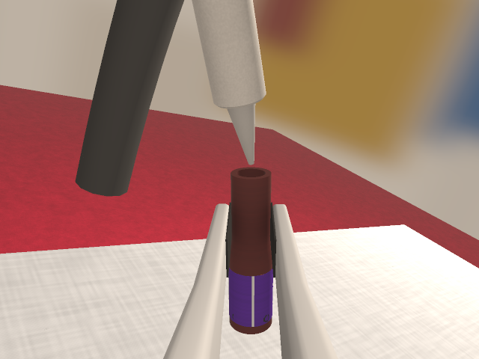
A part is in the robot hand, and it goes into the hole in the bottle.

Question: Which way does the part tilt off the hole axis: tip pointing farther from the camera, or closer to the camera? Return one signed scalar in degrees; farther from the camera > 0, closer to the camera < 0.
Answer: 11.7
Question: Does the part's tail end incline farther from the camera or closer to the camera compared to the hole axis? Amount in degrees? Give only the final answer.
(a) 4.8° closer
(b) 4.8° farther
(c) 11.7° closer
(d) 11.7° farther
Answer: c
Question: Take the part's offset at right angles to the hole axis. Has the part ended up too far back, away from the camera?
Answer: No
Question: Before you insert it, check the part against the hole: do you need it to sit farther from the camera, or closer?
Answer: Farther
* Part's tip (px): (251, 163)
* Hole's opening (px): (251, 172)
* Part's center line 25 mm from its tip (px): (240, 104)
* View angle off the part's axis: 63.0°
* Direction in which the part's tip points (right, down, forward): [0.17, 0.86, 0.49]
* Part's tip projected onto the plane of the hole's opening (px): (251, 174)
